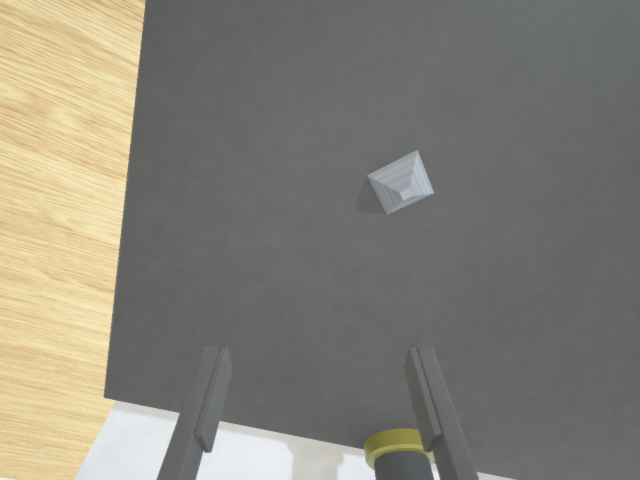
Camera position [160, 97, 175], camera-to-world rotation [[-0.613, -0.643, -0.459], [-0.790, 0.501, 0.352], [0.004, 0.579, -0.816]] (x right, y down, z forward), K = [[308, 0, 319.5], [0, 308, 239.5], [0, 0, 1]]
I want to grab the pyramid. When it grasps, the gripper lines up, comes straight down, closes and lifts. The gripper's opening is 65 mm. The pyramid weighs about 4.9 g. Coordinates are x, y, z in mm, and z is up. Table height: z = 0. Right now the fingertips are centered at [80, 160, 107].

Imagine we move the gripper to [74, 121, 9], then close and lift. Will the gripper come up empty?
Yes
